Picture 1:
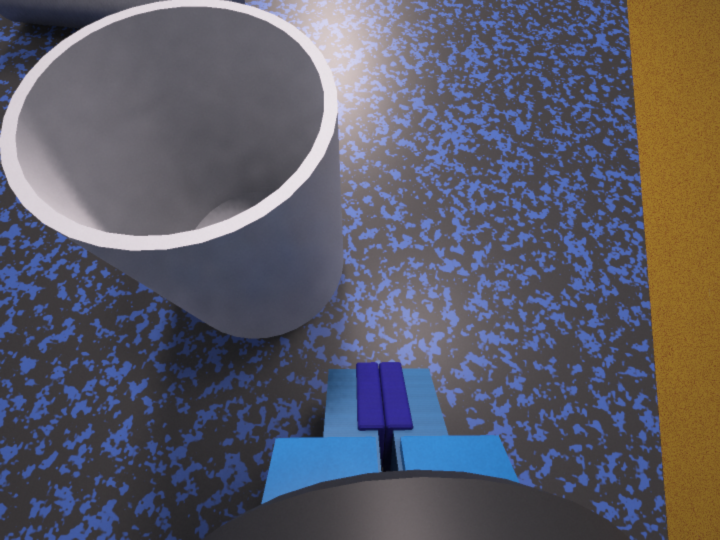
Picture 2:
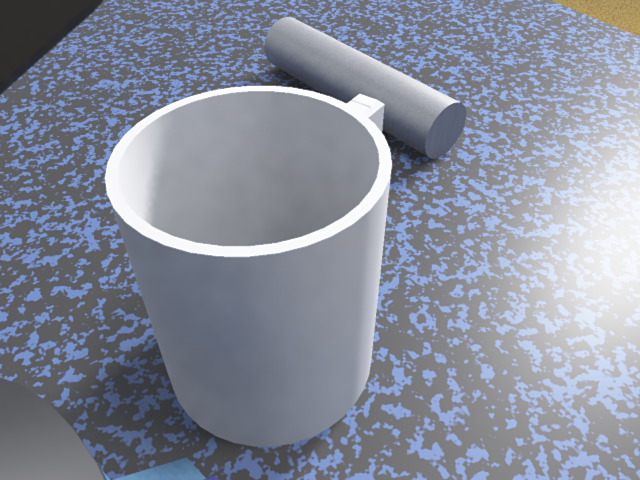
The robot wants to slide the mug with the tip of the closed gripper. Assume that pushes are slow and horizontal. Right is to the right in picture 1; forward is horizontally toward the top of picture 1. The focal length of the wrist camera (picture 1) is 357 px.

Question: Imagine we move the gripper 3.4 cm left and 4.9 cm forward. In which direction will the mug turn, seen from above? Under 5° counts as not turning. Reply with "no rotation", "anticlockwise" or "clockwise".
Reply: no rotation

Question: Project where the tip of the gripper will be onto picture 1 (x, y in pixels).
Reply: [286, 248]
